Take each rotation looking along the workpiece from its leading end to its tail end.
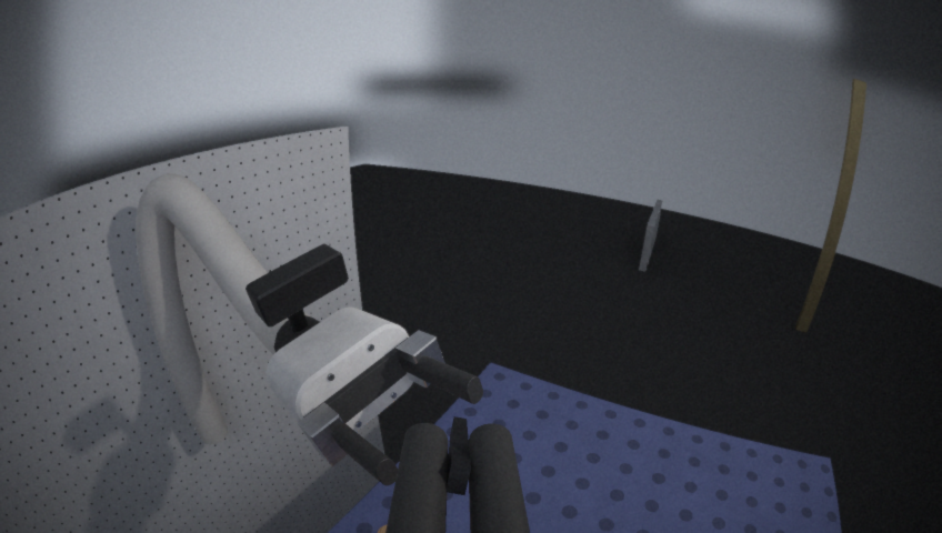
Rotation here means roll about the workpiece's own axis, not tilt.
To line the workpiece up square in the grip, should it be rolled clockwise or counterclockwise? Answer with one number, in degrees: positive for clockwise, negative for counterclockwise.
11

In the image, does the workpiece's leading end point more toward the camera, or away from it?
away
